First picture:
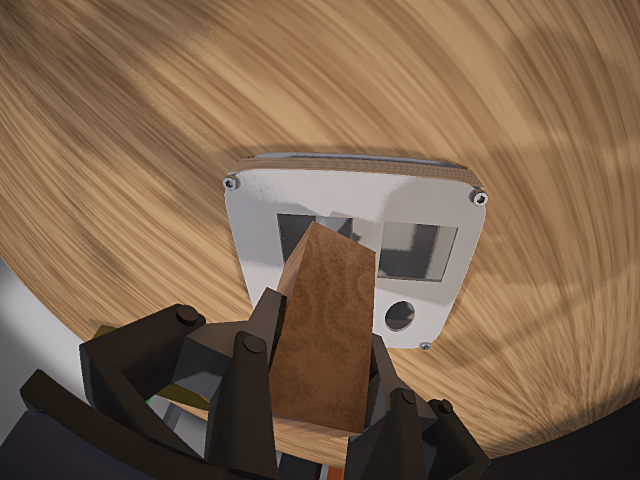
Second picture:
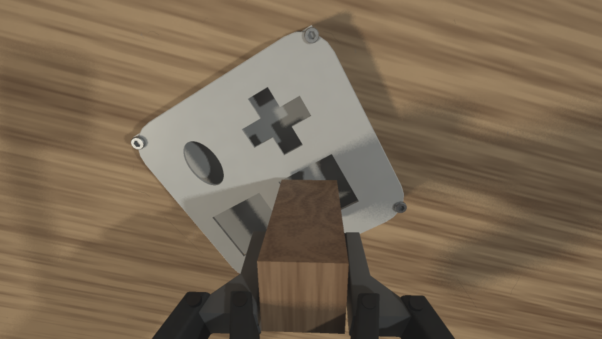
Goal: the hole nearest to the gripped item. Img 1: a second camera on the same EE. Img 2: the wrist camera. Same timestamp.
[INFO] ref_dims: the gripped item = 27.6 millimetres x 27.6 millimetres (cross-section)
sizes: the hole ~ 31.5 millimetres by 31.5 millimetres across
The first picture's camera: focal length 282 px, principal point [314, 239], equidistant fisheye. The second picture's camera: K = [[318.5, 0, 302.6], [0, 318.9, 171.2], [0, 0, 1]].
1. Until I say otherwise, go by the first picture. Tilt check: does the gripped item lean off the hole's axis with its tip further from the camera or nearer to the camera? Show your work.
Tip at [328, 257]
50 mm back along its center line: [304, 373]
If it were straight, that would be at [302, 367]
The difference has a component of 5.7 px further from the camera
At about 1.41 px/mm, that's 5.7 / 1.41 = 4.0 mm
Its tail end leans asin(4.0 / 50) = 5° that way, so its tip points nearer to the camera
Answer: nearer

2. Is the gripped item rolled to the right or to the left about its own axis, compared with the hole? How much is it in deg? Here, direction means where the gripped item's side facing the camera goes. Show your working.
Across its tip, its midline runs from [298, 243] to [357, 271]
Matched to the hole, that would run from [295, 255] to [362, 260]
So it's rolled about 29° to the right
Answer: right, 29 degrees

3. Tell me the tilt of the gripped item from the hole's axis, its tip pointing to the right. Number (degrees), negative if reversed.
-2

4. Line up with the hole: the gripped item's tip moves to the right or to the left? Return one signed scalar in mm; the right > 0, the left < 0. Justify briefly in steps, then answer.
Tip at [328, 257], hole at [315, 246]
Gap along the axis ≈ 7.3 mm
Pushed straight in, it lands at [330, 246]
Its miss has a component of 14.9 px to the right
Scale that way ≈ 2.32 px/mm
Offset = 14.9 / 2.32 = 6.4 mm
Answer: -6.4

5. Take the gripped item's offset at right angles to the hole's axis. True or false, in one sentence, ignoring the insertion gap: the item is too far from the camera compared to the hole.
False, it is not too far from the camera.

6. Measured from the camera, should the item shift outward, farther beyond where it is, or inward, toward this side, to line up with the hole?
Outward

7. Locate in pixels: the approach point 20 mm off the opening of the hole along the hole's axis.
[306, 278]

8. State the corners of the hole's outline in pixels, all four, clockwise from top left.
[276, 213], [353, 218], [350, 276], [284, 269]

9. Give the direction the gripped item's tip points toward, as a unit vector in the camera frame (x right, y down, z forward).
[0.17, -0.66, 0.73]

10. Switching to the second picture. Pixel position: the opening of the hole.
[319, 191]

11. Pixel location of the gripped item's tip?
[309, 204]

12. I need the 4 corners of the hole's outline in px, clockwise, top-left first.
[278, 181], [331, 153], [359, 201], [308, 225]

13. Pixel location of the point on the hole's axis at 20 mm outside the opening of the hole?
[321, 211]

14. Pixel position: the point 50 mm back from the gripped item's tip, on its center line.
[305, 265]

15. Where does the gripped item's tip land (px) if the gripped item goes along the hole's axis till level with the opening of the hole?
[308, 198]
